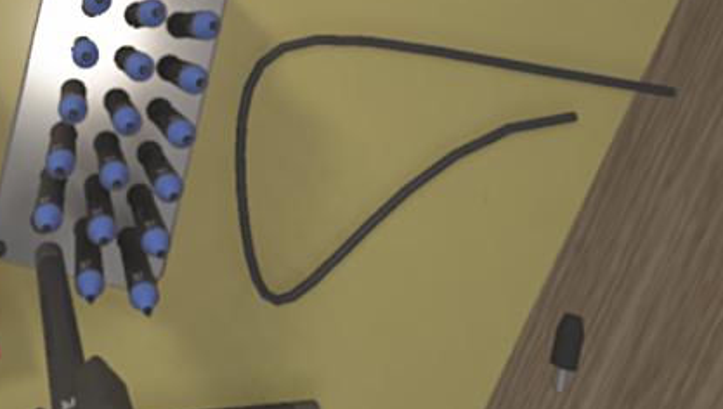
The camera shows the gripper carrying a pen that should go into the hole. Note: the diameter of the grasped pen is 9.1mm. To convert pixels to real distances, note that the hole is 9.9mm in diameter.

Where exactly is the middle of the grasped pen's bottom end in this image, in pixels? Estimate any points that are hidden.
(48, 254)
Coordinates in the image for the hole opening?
(43, 220)
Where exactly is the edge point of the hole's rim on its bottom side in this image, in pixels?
(43, 233)
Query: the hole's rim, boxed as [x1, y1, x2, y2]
[30, 207, 57, 233]
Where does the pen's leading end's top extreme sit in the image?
(48, 243)
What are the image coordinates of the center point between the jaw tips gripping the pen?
(72, 407)
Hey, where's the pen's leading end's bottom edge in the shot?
(48, 264)
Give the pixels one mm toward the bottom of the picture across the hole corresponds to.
2.7
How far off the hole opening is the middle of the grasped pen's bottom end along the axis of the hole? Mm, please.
Can't tell exactly when looking along the axis: about 37 to 70 mm. A look from the side would settle it.
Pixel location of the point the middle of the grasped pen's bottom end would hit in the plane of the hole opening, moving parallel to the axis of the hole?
(52, 221)
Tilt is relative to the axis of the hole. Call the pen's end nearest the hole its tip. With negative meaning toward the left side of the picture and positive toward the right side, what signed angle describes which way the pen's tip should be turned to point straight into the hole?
+5°
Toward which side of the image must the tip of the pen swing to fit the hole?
Right
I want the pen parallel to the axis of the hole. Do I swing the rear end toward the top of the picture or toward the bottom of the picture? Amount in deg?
up, 4 degrees
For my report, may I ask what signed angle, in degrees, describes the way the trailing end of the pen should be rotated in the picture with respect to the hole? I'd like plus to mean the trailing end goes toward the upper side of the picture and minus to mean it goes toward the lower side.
+4°
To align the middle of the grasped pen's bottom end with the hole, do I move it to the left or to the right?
left
